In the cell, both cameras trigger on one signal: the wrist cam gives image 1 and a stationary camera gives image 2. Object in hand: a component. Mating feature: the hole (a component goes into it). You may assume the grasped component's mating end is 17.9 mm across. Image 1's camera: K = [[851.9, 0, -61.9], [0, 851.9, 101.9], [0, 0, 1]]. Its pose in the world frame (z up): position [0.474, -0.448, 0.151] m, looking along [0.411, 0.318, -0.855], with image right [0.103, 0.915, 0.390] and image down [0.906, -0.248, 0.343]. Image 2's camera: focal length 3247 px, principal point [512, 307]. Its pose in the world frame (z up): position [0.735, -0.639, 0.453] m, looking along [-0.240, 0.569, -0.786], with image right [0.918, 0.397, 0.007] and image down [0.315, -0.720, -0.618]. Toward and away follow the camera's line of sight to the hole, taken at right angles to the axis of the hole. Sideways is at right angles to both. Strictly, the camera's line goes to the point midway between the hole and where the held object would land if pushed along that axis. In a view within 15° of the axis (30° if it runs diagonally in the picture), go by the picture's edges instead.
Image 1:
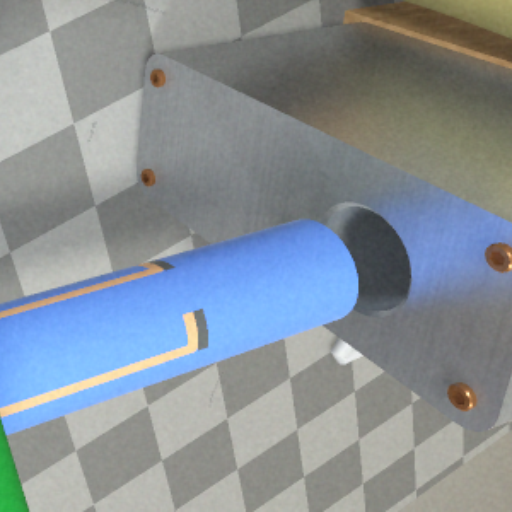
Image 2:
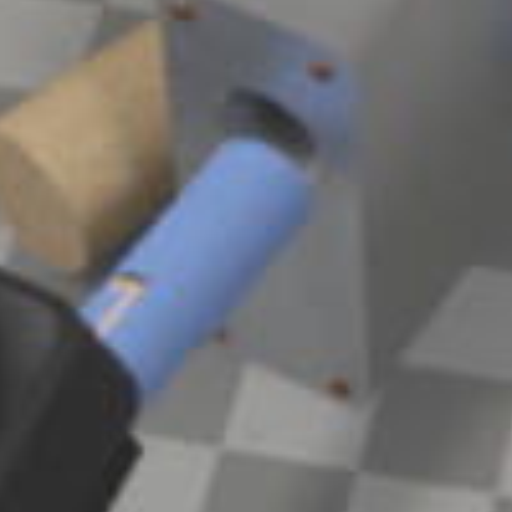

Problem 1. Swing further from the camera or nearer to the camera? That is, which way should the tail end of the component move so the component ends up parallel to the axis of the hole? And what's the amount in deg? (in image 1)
Further, 1°
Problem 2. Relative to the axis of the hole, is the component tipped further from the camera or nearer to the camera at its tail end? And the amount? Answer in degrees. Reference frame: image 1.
Nearer, 1°
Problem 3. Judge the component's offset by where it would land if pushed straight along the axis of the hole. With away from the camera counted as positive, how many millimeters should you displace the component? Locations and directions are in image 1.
-4.9 mm
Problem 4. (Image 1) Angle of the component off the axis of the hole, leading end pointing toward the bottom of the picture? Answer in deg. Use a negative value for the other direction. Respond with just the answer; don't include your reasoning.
-1
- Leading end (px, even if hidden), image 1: [323, 266]
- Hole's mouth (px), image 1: [360, 259]
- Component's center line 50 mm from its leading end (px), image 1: [83, 342]
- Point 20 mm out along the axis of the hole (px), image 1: [269, 285]
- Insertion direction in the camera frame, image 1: [0.92, -0.15, 0.36]
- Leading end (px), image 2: [271, 174]
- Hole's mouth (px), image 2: [267, 136]
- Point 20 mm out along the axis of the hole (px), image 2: [198, 220]
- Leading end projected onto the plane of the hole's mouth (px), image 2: [283, 159]
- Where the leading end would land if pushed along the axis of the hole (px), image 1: [339, 262]
